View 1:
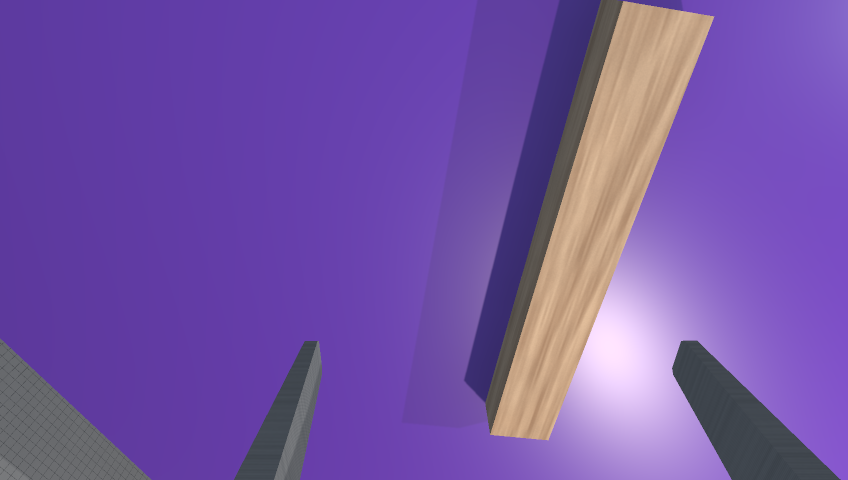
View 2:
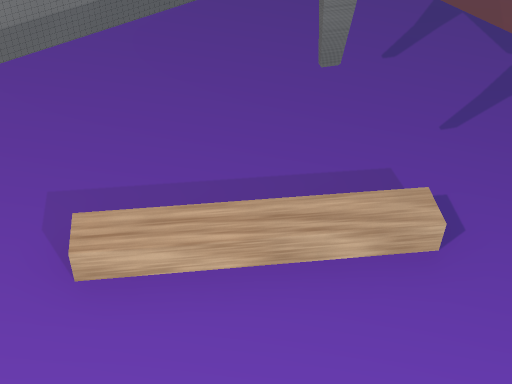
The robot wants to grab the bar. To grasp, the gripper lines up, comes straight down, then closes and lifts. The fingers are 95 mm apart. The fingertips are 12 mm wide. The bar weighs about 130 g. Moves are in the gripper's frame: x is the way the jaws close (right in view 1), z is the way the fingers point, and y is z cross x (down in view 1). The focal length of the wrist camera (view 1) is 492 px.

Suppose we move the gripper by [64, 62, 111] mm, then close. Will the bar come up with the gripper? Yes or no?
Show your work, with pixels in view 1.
Open fingertips: [490, 302] and [669, 302]
Their height above the table: 17 mm
Way in: clear.
The fingers overlap it by 8 mm from their tips.
Width at the pads: 36 mm
Once gripped, the pads press on it about 5° from head-on.
Weight: about 130 g
Center of mass: [570, 259], 23 mm horizontally from the middle of where it's gripped
The pads can hold that.
Answer: Yes

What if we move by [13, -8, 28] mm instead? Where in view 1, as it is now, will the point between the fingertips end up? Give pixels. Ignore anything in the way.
[529, 272]

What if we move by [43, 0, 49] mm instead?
[601, 261]

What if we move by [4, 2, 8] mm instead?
[508, 339]

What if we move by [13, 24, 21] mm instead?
[523, 367]

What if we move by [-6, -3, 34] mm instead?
[464, 275]

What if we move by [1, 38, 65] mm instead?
[472, 318]
